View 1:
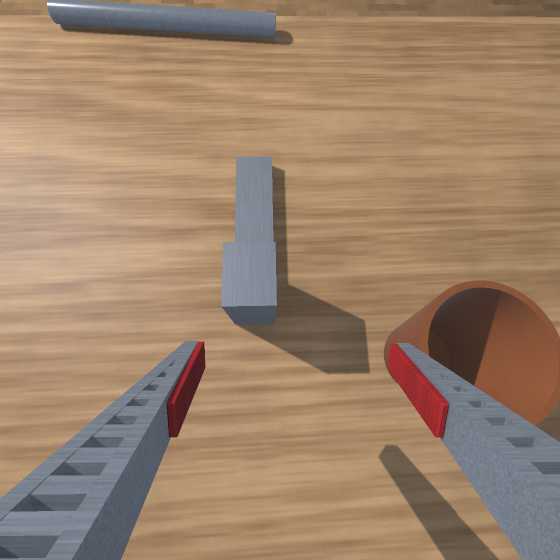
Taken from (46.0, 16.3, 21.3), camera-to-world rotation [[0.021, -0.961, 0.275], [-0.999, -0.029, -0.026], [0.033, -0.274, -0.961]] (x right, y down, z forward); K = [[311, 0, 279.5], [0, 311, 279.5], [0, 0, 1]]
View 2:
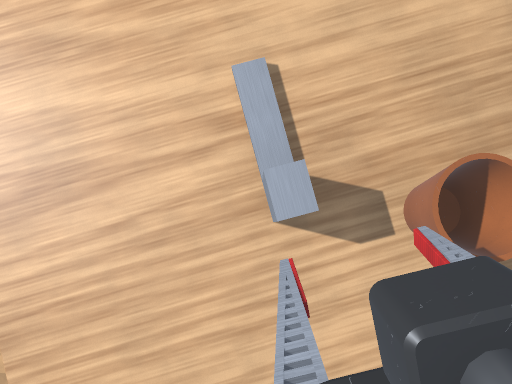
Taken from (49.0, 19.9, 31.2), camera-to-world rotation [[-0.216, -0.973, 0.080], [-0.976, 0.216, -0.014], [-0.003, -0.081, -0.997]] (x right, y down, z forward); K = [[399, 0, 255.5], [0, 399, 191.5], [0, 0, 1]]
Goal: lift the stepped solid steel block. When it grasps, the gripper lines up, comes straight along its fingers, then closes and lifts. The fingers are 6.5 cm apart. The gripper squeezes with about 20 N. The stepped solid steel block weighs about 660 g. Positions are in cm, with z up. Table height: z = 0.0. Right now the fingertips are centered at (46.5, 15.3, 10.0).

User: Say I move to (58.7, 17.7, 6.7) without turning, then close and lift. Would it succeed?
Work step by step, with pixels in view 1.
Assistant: Open fingertips: (192, 132) and (308, 136)
Their height above the table: 6.7 cm
Way in: clear.
Between the pads: nothing. They close 5.1 cm to the side of it.
Answer: No.

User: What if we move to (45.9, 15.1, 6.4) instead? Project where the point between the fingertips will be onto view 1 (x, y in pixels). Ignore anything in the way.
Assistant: (294, 371)

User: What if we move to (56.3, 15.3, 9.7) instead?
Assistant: (298, 131)
